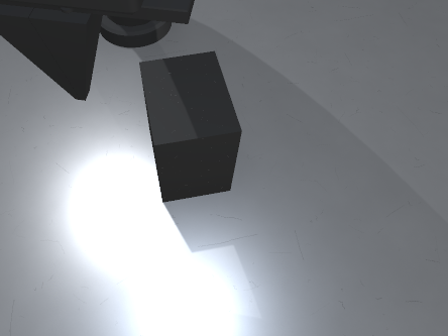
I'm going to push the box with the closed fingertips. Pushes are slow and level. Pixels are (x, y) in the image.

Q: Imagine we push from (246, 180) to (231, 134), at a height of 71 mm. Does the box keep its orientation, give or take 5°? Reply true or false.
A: false
